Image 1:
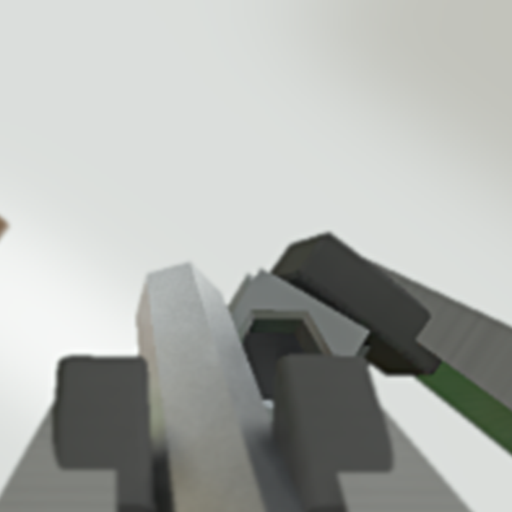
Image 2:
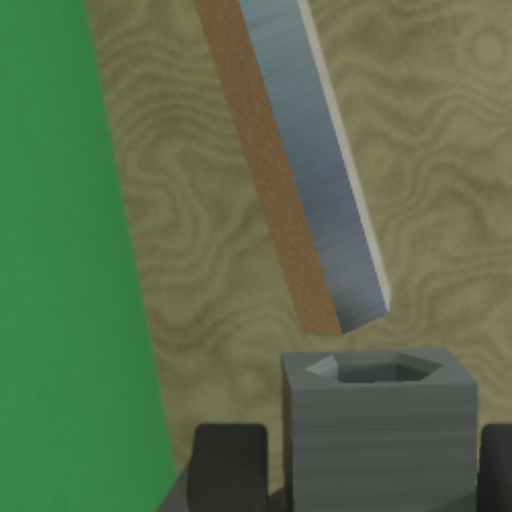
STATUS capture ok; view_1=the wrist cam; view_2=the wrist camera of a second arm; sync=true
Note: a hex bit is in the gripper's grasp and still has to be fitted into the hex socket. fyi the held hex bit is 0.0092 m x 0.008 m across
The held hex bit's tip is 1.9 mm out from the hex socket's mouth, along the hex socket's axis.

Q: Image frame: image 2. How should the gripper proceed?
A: Tilt the hex bit's rear end 15 degrees right and 14 degrees away from the camera, pivoting on its leading end. Turn it 17 degrees clockwise, as seen from its rear end. Shift the hex bit 2.2 mm right and 11.5 mm towards the camera. Then slide it straight in.
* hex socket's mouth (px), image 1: [279, 358]
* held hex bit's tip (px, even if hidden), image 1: [178, 303]
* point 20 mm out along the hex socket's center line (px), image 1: [297, 329]
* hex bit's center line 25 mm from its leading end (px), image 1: [189, 357]
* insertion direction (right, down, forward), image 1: [0.05, 0.16, 0.99]
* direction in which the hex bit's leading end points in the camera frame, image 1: [0.02, -0.19, 0.98]
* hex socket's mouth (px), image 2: [374, 367]
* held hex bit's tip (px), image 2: [348, 317]
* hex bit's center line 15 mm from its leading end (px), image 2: [301, 163]
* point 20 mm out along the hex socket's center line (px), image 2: [373, 117]
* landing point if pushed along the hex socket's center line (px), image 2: [348, 337]
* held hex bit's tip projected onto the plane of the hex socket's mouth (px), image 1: [177, 306]
